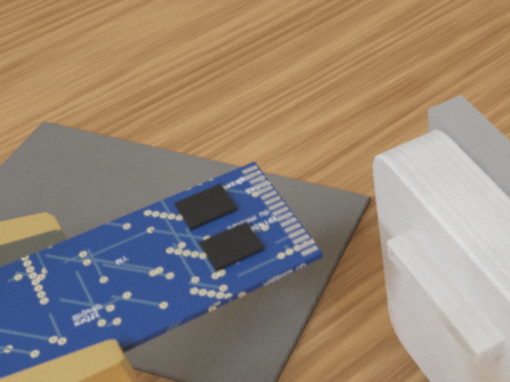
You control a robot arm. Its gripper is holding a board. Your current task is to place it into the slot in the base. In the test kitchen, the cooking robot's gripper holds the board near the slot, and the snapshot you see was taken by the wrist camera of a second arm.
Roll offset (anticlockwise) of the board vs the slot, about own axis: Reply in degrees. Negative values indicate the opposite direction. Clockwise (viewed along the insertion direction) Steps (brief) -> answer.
Across its tip, its midline runs from (255, 163) to (323, 254)
Matched to the slot, that would run from (255, 163) to (323, 254)
So it's rolled about 0°
So: 0

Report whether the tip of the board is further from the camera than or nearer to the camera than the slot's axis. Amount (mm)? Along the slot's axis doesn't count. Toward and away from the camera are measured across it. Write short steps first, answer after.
Tip at (287, 207), slot at (430, 302)
Gap along the axis ≈ 17.3 mm
Pushed straight in, it lands at (354, 177)
Its miss has a component of 12.7 px further from the camera
Scale that way ≈ 1.31 px/mm
Offset = 12.7 / 1.31 = 9.7 mm
So: Further, 9.7 mm
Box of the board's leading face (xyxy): [254, 161, 324, 257]
